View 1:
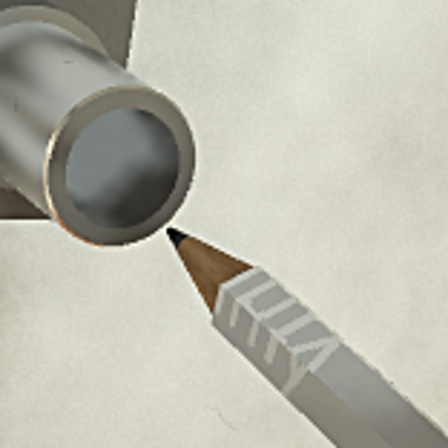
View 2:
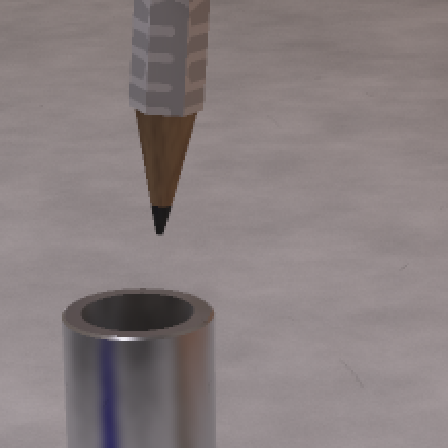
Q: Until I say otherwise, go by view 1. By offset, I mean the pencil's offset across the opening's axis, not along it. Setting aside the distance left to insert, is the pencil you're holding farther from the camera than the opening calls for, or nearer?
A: Farther
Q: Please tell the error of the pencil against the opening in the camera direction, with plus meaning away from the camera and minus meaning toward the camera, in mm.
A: +2 mm
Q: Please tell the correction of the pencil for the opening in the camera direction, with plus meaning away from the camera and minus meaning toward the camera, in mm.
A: -2 mm
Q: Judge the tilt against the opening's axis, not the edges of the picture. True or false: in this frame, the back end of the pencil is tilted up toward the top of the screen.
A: False
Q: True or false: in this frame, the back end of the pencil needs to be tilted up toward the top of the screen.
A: True
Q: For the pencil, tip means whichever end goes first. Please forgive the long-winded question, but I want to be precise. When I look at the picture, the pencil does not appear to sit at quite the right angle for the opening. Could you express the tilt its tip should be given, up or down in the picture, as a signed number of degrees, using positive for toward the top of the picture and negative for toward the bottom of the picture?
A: -4.3°
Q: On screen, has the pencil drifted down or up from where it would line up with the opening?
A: Down
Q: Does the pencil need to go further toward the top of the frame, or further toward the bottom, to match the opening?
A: Further toward the top
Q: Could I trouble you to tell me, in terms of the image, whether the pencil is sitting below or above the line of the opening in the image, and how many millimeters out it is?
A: Below, 3 mm
